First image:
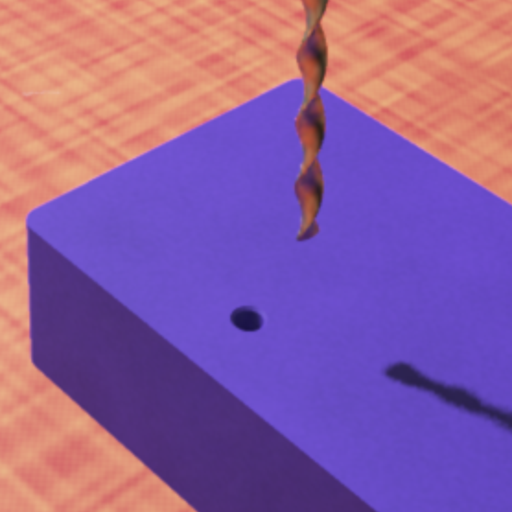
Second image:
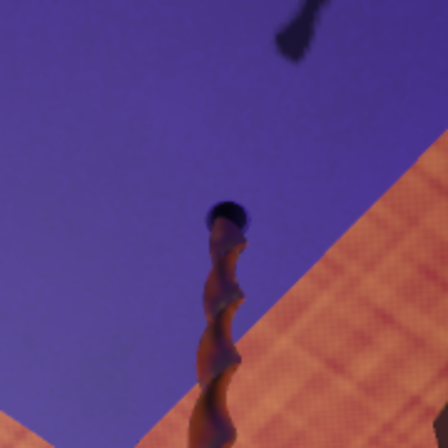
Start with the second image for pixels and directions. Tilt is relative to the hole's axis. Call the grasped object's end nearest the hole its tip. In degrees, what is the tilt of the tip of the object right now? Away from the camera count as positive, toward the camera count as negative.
-4°
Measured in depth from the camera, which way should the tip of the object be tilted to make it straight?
Away from the camera
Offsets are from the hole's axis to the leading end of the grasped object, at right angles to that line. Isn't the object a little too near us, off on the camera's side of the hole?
Yes
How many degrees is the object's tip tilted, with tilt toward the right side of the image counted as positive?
2°
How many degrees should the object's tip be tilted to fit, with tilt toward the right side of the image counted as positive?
-2°
